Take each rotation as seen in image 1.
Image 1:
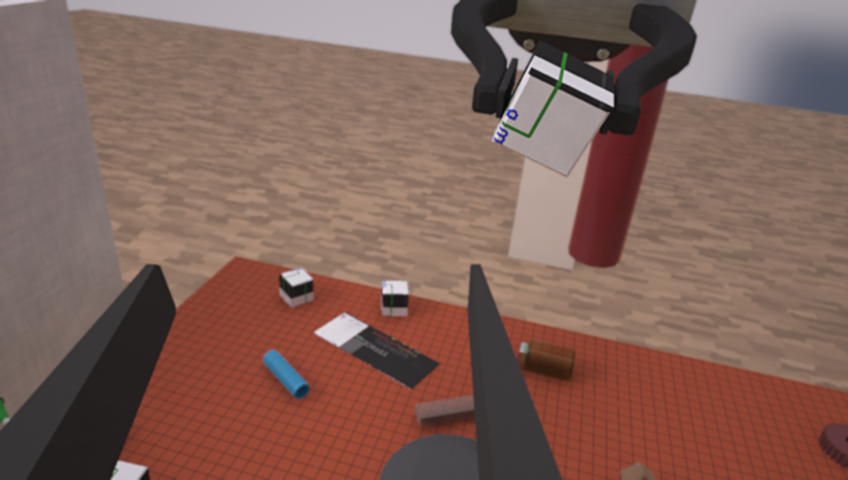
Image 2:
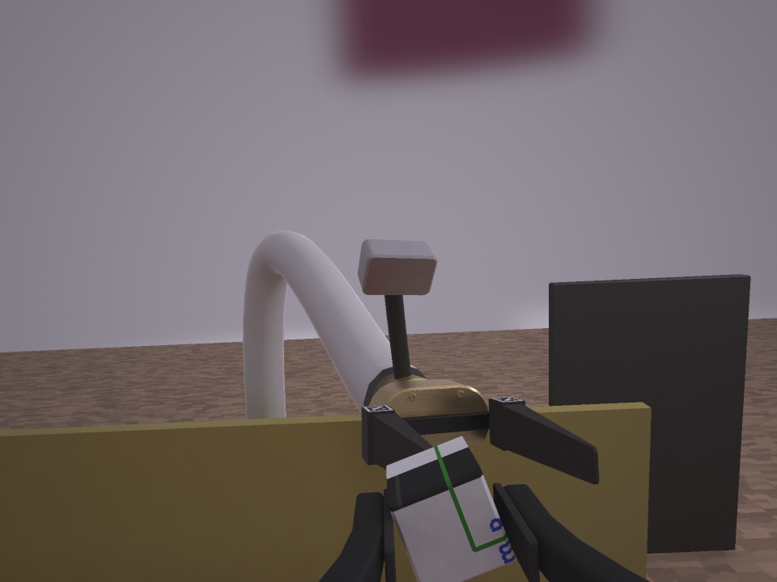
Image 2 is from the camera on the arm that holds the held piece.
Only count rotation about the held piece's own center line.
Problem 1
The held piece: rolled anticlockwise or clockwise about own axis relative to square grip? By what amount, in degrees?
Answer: 18° clockwise
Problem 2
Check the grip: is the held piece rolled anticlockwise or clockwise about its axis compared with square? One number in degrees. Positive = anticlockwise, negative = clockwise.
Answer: -18
